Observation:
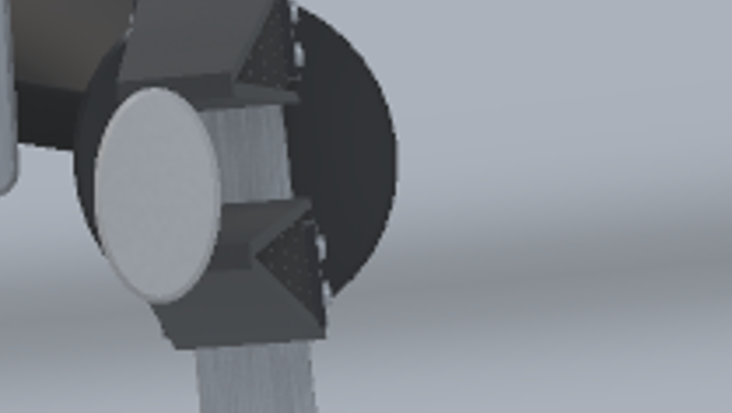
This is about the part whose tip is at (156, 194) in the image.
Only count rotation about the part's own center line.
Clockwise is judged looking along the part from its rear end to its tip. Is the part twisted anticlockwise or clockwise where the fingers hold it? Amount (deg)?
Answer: 4° anticlockwise

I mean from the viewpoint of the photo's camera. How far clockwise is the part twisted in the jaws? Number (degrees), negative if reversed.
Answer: 4

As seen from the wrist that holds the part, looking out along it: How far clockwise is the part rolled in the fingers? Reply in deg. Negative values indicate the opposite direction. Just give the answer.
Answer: -4

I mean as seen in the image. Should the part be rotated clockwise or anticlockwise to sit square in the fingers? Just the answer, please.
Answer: Anticlockwise
